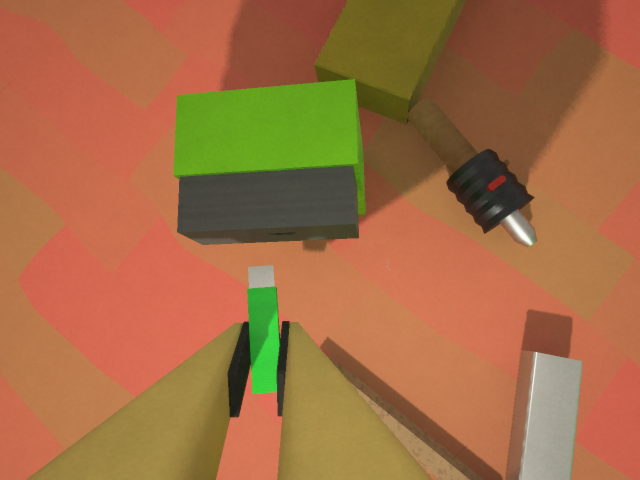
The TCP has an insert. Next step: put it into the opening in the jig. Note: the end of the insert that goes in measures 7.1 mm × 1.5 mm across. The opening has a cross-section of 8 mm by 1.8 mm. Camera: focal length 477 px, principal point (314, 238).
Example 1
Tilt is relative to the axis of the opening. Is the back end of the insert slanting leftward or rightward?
It slants rightward.

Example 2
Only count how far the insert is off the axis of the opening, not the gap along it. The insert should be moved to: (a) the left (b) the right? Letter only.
b
